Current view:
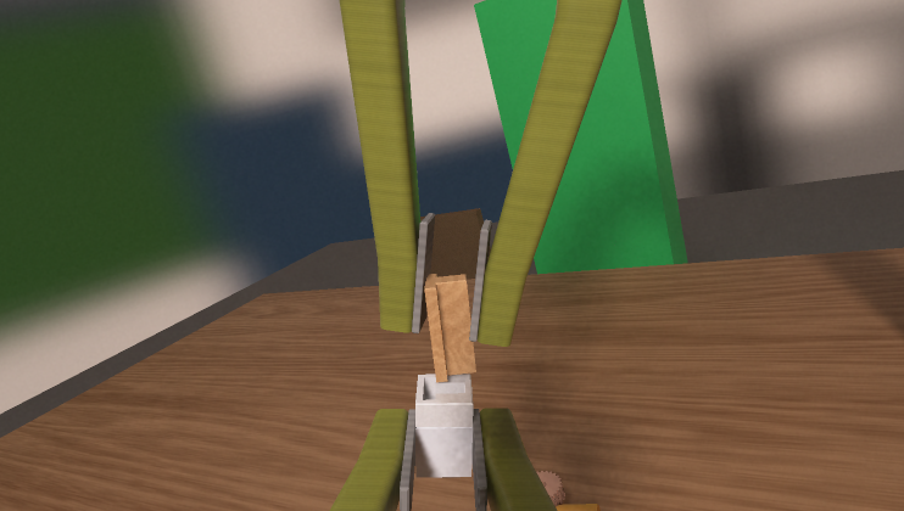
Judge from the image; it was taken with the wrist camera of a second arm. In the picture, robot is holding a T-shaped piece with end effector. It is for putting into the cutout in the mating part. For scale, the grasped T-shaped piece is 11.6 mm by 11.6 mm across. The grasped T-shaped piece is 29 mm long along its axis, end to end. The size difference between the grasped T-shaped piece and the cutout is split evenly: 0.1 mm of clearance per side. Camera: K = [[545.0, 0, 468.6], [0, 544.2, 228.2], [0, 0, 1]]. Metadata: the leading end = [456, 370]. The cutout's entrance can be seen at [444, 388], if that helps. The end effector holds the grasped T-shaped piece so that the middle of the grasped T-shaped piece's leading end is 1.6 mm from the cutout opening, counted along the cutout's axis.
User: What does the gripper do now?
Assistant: Swing the T-shaped piece's rear end 7 deg to the right, pivoting on its leading end. Move the T-shaped piece 3.4 mm to the left and 6.7 mm nearer to the camera. Then slide it straight in.
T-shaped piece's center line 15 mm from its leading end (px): [450, 324]
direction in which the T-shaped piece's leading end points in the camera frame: [0.10, 0.96, 0.27]
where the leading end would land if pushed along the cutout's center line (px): [456, 375]
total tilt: 7 deg
